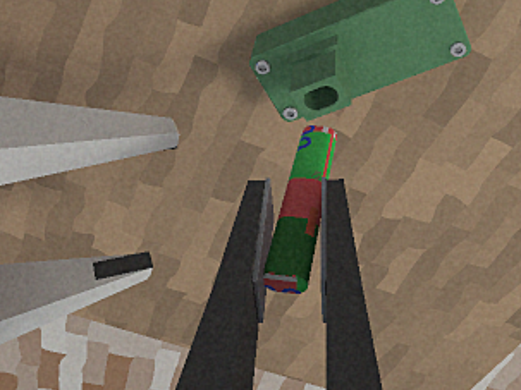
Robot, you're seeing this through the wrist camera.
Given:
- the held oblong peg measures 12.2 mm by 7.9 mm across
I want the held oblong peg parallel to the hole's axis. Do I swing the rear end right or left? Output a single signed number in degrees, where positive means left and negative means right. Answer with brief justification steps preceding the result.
Tip at (319, 134)
50 mm back along its center line: (290, 256)
If it were straight, that would be at (314, 250)
The difference has a component of 24.2 px left
At about 3.76 px/mm, that's 24.2 / 3.76 = 6.4 mm
Its rear end leans asin(6.4 / 50) = 7° that way, so its tip points right
Answer: -7

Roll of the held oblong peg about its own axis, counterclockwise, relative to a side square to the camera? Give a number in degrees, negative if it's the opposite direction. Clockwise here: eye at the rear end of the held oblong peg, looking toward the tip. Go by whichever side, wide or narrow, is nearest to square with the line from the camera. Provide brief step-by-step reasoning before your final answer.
Across its tip, its midline runs from (302, 132) to (336, 135)
Square to the camera, that would run from (302, 130) to (336, 138)
So it's rolled about 12° counterclockwise
Answer: +12

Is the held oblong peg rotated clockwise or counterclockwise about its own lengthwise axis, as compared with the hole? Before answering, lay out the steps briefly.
Across its tip, its midline runs from (302, 132) to (336, 135)
Matched to the hole, that would run from (304, 138) to (335, 130)
So it's rolled about 24° clockwise
Answer: Clockwise

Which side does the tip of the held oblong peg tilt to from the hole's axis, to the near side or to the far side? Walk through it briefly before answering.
If it were straight, the held oblong peg would be seen about 37° from end-on
It's seen about 42° from end-on
Its rear end leans 42 - 37 = 5° to the far side, so its tip points to the near side
Answer: Near side

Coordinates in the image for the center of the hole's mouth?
(320, 99)

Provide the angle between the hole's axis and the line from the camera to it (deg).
34°

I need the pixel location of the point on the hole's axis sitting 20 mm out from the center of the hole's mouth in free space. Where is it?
(319, 131)

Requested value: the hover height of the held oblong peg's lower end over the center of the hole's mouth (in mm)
21.1 mm

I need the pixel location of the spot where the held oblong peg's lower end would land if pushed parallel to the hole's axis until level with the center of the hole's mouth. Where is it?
(320, 100)
